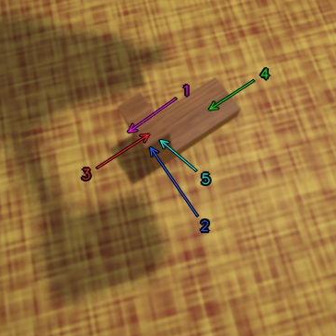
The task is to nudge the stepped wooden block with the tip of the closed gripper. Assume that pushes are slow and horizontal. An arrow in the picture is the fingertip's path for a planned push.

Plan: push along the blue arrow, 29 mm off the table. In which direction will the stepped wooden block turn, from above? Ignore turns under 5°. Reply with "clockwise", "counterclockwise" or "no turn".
clockwise

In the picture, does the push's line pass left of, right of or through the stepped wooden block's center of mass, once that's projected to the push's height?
Left of it

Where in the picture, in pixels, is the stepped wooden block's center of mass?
(172, 126)
